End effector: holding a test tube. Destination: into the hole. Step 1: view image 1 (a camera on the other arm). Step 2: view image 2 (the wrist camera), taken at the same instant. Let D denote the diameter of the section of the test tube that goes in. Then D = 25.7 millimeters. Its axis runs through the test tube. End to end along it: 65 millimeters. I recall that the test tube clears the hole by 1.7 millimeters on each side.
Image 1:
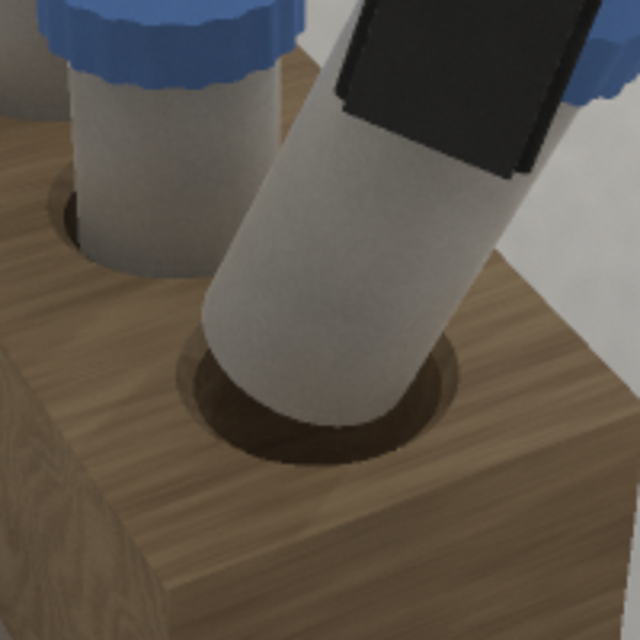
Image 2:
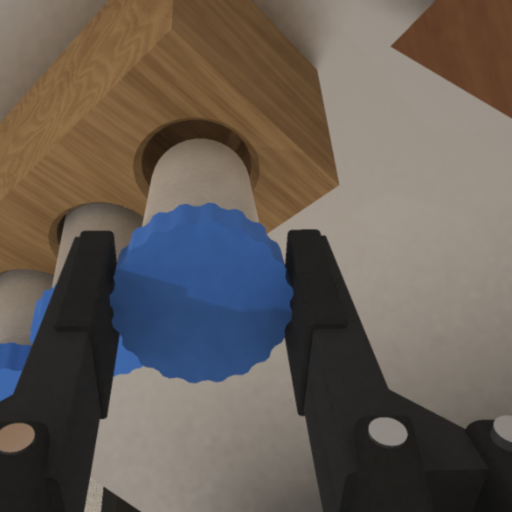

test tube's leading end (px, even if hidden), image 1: [304, 344]
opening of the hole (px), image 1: [318, 370]
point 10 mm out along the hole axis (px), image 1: [319, 304]
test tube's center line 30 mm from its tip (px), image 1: [404, 168]
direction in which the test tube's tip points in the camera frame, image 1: [-0.44, 0.68, 0.59]
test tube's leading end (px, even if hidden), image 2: [200, 187]
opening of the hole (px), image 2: [196, 171]
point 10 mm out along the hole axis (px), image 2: [196, 197]
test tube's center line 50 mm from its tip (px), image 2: [201, 270]
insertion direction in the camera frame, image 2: [-0.02, -0.78, 0.62]
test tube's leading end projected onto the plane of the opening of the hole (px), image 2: [200, 175]
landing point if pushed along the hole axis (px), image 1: [304, 373]
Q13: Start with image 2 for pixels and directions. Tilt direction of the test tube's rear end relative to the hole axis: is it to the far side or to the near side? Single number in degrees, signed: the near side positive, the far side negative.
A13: 22
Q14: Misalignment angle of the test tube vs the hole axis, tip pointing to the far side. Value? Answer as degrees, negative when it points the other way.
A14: 22
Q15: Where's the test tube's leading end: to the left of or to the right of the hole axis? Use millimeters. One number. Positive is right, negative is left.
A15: 1.1
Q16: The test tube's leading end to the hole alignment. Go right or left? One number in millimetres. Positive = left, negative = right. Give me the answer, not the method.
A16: 1.1
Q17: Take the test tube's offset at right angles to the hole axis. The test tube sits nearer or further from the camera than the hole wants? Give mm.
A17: Further, 1.4 mm.
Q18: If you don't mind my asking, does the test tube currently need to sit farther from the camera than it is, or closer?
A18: closer
